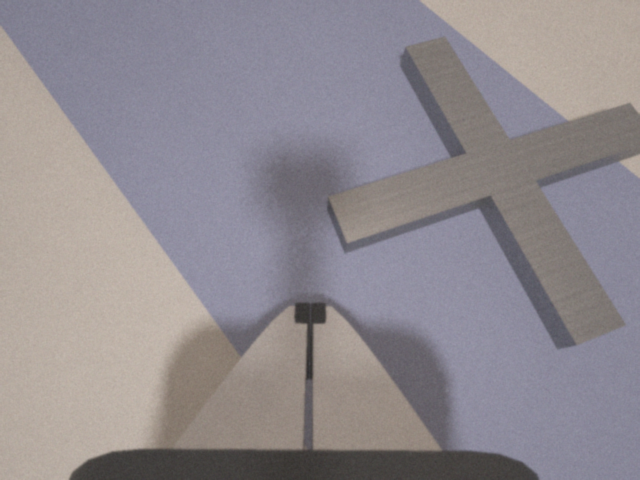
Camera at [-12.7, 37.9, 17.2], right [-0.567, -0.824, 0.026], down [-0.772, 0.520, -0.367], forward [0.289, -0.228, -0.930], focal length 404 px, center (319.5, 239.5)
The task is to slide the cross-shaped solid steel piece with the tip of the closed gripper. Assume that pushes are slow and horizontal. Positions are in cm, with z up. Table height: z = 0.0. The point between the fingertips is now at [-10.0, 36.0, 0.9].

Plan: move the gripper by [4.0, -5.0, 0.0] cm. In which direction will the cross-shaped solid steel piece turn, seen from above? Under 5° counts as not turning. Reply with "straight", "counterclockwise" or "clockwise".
clockwise

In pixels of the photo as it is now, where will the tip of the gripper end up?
[352, 180]

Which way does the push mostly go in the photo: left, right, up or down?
up

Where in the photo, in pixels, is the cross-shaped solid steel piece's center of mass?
[494, 174]

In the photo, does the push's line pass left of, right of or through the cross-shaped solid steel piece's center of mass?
Left of it
